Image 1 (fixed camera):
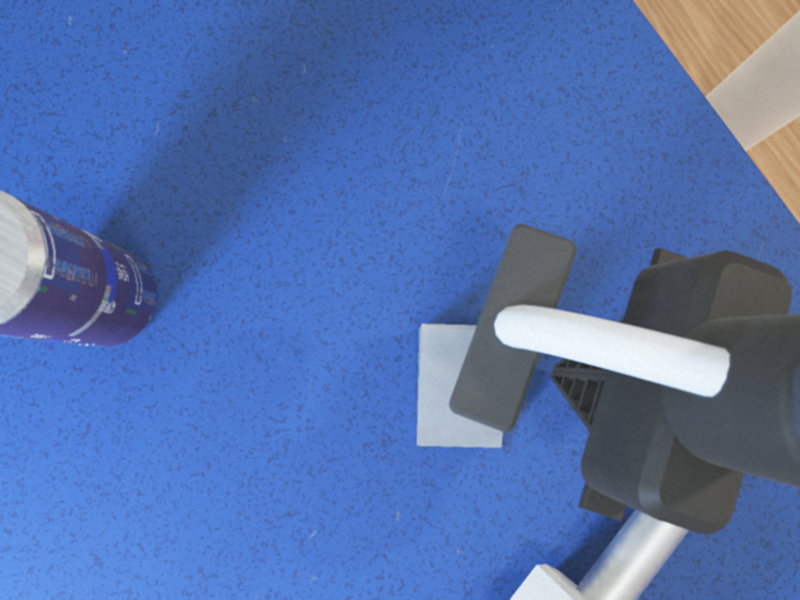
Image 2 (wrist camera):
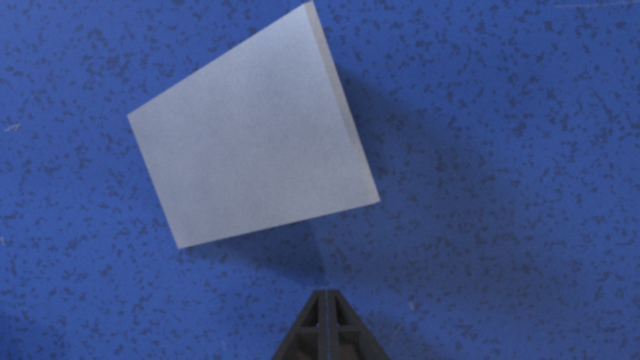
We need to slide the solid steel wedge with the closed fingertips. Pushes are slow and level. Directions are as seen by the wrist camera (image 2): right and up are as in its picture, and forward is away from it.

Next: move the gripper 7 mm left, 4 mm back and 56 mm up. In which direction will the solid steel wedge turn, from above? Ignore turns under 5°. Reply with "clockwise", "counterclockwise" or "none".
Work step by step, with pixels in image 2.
The push goes from (326, 301) to (301, 112).
In image 2, it goes mostly up.
The center of mass is at (267, 140).
The push's line passes right of the center of mass.
Pushing up, right of the center of mass, turns it counterclockwise.
Answer: counterclockwise

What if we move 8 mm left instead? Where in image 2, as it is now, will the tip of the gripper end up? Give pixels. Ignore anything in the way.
(301, 301)

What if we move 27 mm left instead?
(236, 301)

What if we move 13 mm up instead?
(326, 257)
